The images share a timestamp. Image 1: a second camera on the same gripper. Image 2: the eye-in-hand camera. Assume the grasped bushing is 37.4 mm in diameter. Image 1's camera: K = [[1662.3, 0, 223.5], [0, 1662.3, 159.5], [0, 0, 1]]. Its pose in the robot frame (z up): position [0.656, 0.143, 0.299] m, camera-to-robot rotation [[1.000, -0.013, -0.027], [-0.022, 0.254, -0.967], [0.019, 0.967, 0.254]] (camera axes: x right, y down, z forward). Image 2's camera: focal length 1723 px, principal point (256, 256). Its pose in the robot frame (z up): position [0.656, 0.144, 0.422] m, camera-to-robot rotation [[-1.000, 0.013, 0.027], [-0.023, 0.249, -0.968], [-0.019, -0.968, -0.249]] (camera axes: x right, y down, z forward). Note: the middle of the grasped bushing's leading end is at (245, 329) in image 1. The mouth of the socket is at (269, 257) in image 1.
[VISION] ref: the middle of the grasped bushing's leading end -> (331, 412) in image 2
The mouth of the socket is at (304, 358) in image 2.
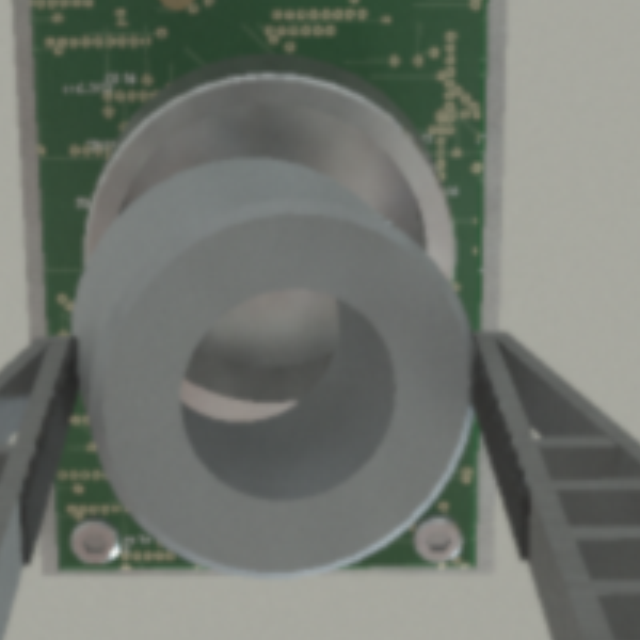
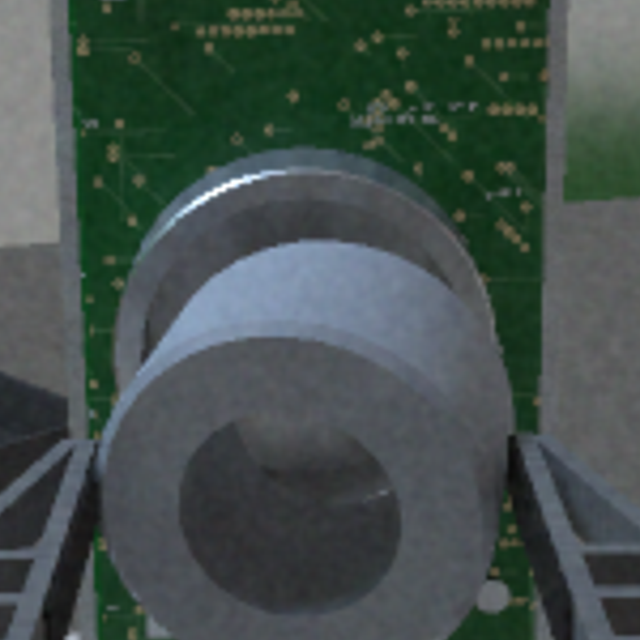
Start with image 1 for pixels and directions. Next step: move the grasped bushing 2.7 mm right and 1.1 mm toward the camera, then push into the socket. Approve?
Not yet. Tilt the grasped bushing's rear end 11 degrees left and 5 degrees away from the camera, pivoting on its leading end. Then make that move, and push it straight in.
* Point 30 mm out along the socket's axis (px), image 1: (271, 348)
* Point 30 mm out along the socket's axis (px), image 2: (305, 451)
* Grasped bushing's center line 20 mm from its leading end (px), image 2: (295, 500)
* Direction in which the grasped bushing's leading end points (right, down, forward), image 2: [0.21, -0.32, 0.92]
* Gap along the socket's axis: 21.7 mm
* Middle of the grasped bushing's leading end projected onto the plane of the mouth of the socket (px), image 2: (327, 349)
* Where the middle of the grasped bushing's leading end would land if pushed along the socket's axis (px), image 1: (247, 265)
